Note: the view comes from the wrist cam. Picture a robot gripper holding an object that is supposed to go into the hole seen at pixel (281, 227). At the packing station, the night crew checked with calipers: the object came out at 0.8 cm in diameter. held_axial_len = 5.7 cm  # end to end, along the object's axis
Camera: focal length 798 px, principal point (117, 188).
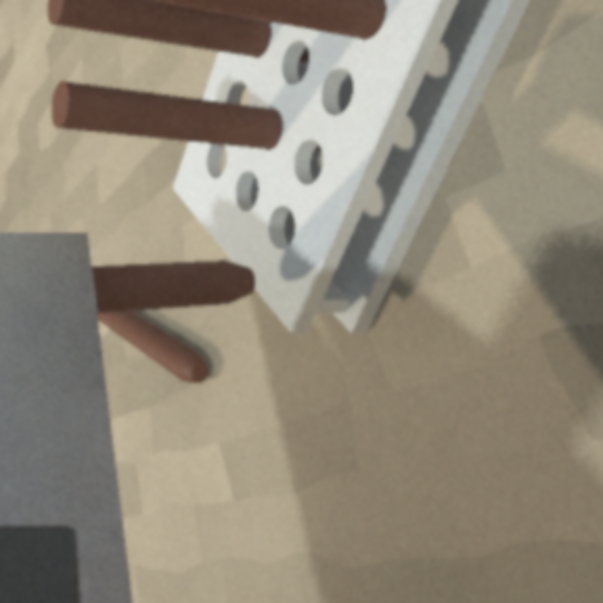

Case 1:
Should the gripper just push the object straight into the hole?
Not yet. Tilt the object's back end 4 degrees toward the top of the picture and 3 degrees to the near side, pivoting on its tip. Move the object 10 mm toward the top of the picture and 2 mm to the near side. Then push it straight in.
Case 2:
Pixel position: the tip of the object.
(248, 280)
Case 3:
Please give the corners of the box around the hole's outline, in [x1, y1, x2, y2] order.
[268, 205, 295, 249]
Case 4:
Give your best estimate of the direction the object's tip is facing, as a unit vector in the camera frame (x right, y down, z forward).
[0.92, -0.01, 0.38]
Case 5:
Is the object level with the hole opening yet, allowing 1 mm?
no
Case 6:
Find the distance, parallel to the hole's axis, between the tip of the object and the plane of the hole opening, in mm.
6 mm
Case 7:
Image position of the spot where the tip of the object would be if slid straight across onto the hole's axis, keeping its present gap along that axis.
(255, 225)
